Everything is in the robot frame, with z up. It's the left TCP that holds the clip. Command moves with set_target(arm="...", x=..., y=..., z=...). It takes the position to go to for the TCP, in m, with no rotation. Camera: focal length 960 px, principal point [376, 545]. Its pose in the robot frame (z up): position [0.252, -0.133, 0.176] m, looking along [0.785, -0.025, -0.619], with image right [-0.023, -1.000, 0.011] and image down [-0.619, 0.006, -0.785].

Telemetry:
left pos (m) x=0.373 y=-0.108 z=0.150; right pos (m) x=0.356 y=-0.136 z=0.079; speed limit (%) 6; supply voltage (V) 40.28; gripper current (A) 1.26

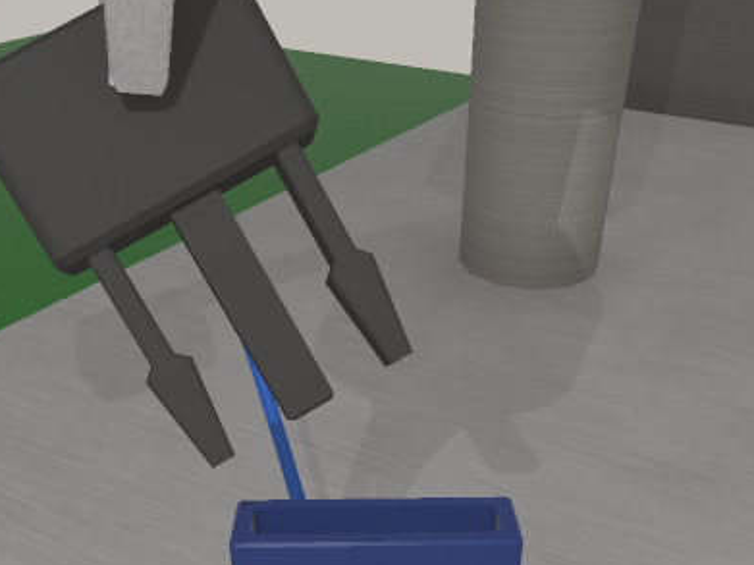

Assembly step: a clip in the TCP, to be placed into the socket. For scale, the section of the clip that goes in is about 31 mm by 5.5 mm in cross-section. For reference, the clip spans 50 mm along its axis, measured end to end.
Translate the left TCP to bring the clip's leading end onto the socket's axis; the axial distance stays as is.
set_target(arm="left", x=0.373, y=-0.116, z=0.150)
